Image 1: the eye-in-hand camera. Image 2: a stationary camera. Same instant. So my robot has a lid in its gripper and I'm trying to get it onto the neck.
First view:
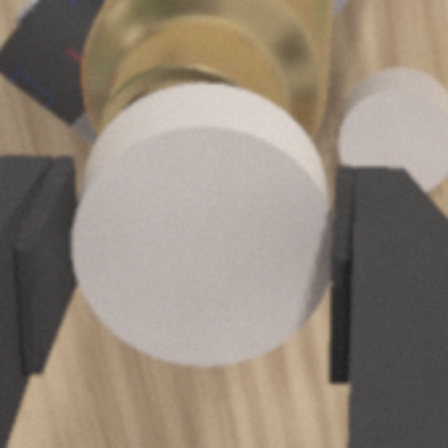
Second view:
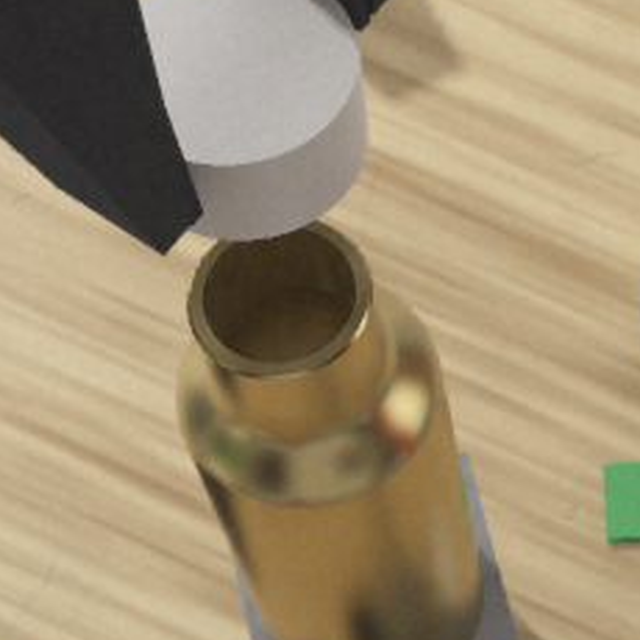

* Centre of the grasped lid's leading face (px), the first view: (205, 199)
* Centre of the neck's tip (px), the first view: (185, 149)
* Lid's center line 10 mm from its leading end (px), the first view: (205, 235)
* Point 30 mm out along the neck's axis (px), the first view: (156, 251)
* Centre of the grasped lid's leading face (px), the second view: (247, 141)
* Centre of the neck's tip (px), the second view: (279, 294)
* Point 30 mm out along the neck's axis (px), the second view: (236, 159)
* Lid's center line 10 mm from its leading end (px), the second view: (236, 84)
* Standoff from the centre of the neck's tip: 24 mm
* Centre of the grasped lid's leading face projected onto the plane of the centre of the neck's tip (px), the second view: (280, 249)
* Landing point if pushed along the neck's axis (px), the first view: (223, 123)
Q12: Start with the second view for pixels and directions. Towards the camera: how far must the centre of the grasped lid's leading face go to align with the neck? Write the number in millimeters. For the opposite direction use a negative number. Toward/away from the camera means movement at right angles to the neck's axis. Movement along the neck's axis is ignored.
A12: 6
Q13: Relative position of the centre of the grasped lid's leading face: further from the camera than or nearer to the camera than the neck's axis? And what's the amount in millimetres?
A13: 6 mm further
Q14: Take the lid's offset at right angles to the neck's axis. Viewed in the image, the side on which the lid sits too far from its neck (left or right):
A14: Right
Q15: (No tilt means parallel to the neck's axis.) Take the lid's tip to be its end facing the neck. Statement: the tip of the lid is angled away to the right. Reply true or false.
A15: false
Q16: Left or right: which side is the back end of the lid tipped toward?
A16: Right
